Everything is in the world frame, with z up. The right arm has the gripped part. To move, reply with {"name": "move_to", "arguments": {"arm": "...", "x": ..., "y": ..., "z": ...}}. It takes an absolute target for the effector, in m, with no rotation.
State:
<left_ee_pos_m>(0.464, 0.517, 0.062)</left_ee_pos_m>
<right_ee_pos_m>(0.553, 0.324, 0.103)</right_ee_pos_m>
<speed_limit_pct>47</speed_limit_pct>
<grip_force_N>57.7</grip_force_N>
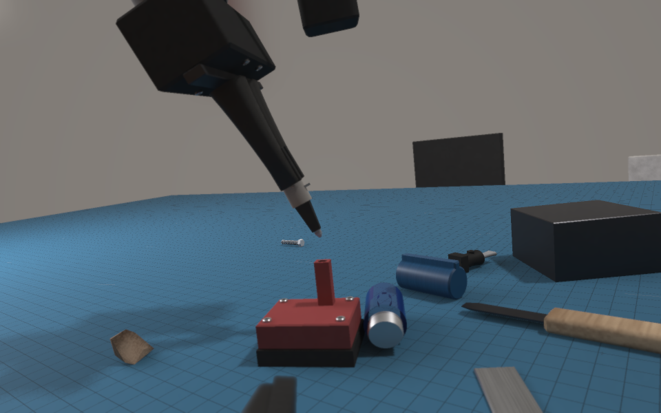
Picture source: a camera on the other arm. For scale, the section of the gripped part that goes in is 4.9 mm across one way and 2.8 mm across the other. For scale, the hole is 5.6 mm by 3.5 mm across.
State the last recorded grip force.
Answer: 57.7 N
